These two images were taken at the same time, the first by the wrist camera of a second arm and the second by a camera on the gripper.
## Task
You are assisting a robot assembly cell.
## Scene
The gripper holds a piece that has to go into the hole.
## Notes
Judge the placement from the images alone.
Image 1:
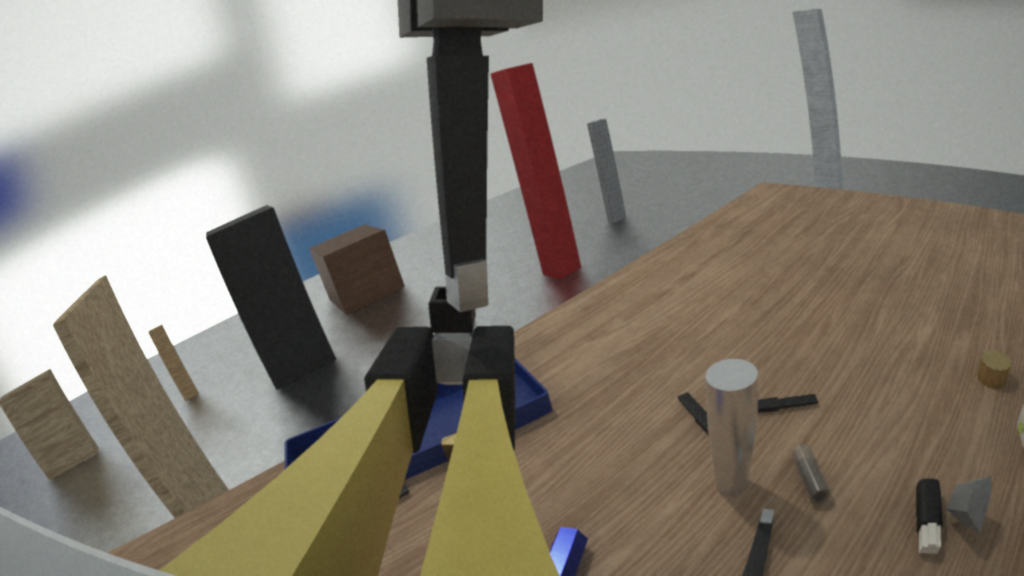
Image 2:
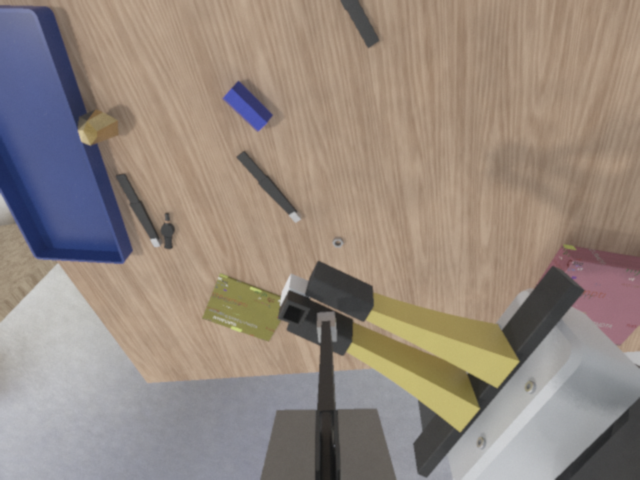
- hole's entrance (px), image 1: (451, 293)
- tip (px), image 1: (467, 304)
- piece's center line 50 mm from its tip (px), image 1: (457, 65)
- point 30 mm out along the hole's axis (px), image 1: (443, 169)
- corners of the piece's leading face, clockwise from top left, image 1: (447, 302), (474, 296), (488, 306), (459, 312)
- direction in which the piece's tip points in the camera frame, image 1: [0.02, 0.94, 0.34]
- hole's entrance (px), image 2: (293, 314)
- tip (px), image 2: (326, 319)
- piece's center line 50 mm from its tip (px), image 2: (327, 420)
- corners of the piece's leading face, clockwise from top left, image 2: (317, 312), (334, 311), (336, 325), (319, 326)
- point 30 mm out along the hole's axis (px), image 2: (288, 365)
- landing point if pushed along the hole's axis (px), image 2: (326, 315)
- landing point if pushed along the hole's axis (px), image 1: (468, 314)
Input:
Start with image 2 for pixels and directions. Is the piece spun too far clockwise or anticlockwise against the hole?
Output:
anticlockwise
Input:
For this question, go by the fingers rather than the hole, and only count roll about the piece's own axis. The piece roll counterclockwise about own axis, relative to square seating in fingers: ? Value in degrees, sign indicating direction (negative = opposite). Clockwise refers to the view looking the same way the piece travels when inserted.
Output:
5
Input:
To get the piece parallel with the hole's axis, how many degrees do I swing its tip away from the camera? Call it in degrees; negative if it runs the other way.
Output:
-1
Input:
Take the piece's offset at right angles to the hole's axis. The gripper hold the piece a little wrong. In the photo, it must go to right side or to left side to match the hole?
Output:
Left side
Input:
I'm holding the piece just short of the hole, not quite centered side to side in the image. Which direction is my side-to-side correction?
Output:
Leftward.
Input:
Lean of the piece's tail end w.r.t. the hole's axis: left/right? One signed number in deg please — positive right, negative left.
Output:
-1
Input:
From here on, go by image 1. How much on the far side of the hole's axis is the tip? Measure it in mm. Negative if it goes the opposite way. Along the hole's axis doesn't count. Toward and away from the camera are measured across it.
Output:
-12.9
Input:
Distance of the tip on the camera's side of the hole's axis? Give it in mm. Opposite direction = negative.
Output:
12.9
